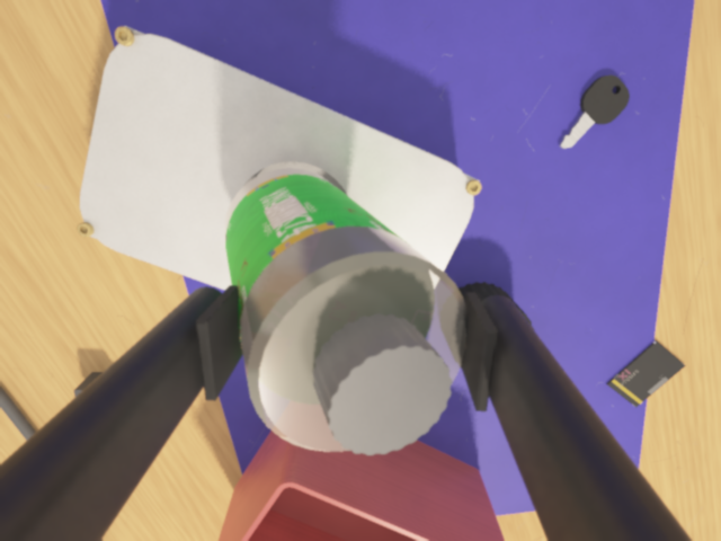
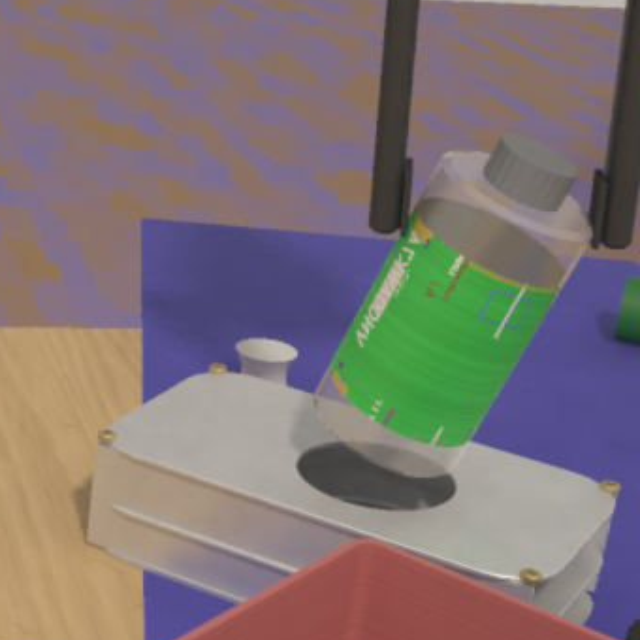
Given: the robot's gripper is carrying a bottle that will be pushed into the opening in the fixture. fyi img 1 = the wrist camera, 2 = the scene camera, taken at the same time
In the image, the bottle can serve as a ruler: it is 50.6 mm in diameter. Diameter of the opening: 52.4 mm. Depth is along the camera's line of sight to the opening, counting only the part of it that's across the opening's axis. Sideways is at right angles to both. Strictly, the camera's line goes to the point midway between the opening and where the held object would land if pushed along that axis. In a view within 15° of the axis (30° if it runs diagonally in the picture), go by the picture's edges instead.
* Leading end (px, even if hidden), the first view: (289, 231)
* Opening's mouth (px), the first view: (294, 223)
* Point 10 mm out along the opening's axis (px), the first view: (291, 229)
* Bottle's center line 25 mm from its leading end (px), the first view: (302, 253)
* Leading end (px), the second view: (382, 432)
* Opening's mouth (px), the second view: (376, 474)
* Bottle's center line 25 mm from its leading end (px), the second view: (417, 370)
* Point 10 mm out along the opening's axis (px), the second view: (380, 447)
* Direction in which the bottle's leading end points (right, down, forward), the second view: [-0.36, 0.80, 0.48]
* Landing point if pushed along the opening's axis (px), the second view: (375, 473)
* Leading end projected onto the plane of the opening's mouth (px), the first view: (294, 222)

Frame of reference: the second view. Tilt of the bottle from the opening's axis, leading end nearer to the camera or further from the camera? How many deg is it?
Further, 3 degrees

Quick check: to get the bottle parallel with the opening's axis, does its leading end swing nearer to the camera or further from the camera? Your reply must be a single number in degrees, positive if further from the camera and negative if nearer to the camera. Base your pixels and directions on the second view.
-3

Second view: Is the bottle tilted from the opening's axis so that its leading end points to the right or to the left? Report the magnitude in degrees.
Left, 18 degrees

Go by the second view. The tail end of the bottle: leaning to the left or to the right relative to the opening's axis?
Right
